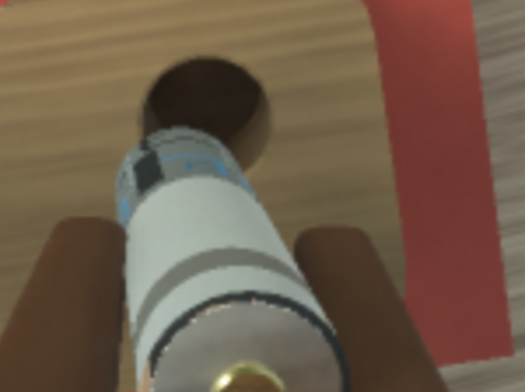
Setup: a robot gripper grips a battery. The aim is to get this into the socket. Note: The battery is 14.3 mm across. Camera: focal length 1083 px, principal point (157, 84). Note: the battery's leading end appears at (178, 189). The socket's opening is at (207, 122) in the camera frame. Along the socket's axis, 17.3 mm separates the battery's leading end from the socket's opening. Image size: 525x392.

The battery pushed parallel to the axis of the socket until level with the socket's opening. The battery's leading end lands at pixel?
(179, 152)
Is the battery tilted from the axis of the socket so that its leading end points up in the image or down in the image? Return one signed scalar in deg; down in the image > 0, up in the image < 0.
0
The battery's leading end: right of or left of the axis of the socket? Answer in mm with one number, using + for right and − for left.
-3.5
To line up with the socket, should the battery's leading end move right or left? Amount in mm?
3.5 mm right
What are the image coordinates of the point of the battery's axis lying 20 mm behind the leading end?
(197, 247)
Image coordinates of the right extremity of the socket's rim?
(272, 123)
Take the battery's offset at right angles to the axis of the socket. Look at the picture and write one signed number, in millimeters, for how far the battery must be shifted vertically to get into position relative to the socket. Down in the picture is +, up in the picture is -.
-3.9 mm
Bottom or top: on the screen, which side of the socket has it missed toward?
bottom
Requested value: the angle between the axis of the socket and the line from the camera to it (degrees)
12
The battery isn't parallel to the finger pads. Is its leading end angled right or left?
left
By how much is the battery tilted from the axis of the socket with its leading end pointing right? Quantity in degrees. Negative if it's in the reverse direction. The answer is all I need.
-6
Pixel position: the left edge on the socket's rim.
(142, 122)
